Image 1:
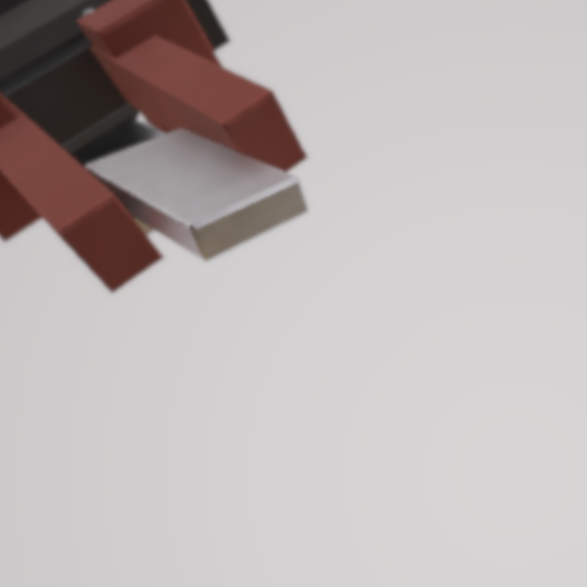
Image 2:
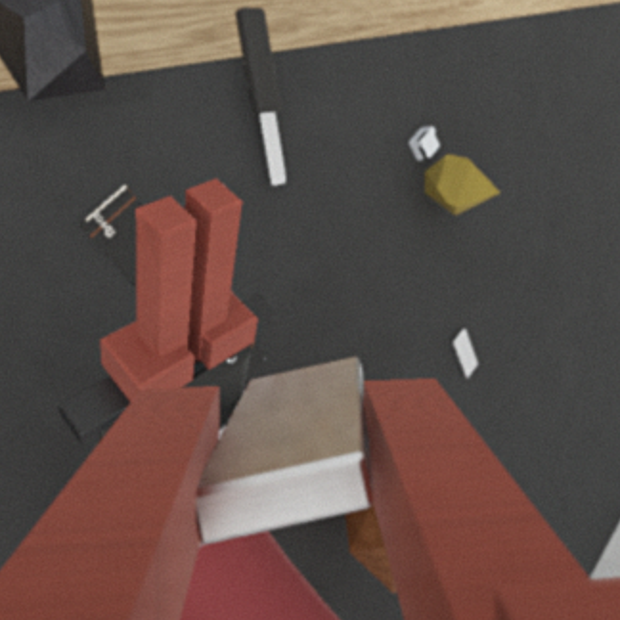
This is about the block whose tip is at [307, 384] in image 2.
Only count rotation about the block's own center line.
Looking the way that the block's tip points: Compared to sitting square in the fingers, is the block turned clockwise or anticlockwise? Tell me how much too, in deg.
12° anticlockwise
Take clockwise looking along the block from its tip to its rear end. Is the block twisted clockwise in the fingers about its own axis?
Yes
